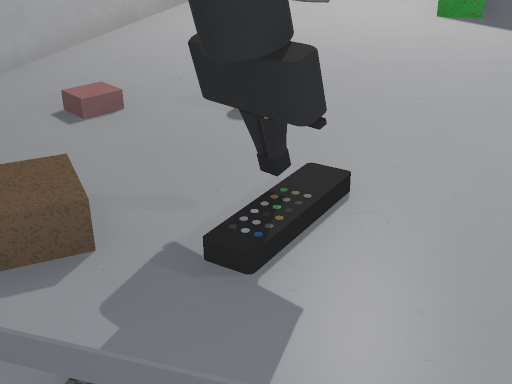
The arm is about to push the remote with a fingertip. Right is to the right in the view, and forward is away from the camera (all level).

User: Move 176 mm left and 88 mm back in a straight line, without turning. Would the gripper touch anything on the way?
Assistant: Yes
